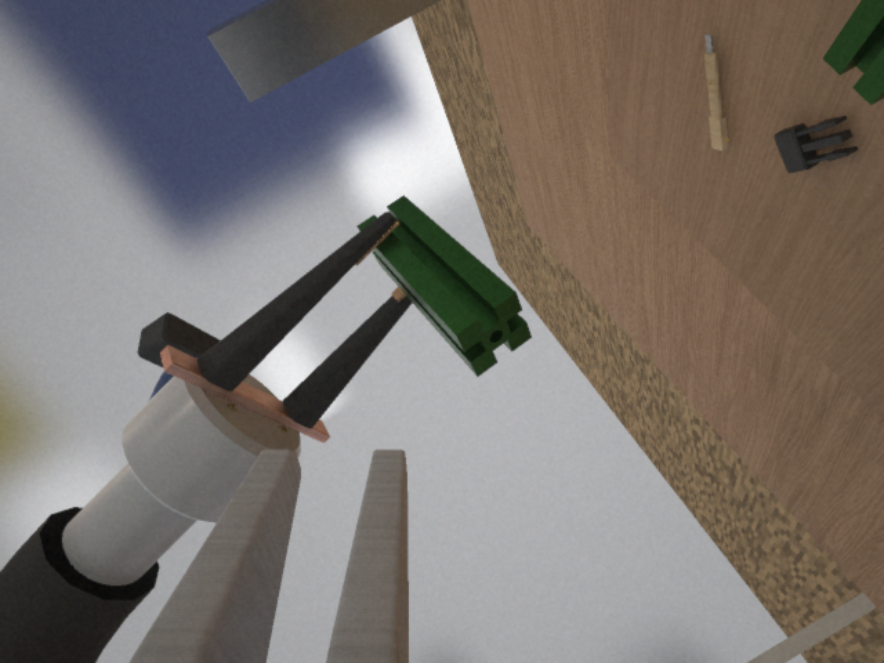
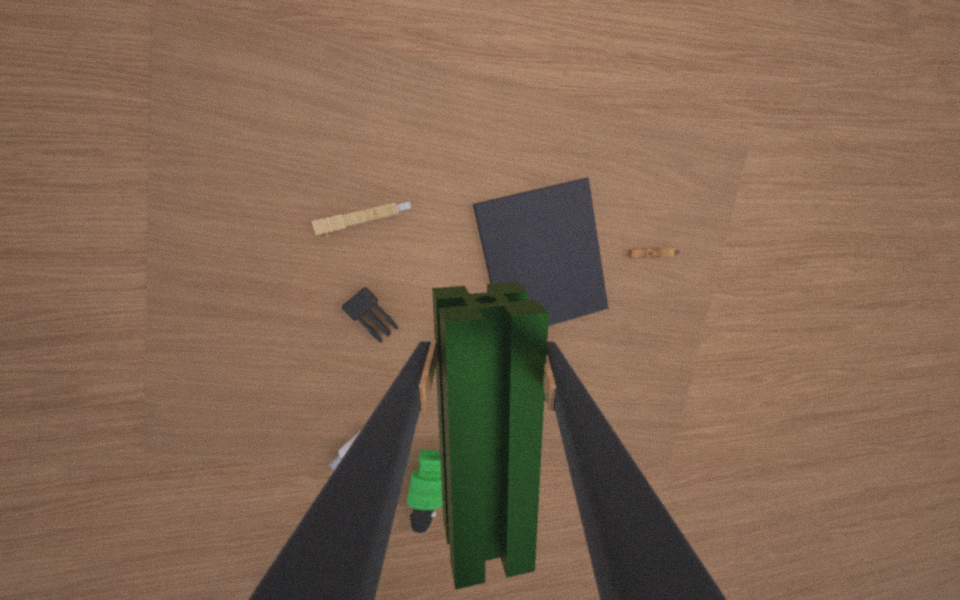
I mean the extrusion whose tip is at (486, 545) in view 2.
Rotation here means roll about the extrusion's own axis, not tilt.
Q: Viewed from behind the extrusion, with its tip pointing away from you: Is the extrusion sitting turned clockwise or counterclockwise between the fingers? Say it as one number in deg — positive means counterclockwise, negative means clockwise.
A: 13
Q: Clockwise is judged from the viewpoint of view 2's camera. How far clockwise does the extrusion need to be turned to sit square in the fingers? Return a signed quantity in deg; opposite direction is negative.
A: 13
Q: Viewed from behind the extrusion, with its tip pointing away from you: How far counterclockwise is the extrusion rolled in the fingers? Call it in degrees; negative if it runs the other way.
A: 13
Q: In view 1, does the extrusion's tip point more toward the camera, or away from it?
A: Toward
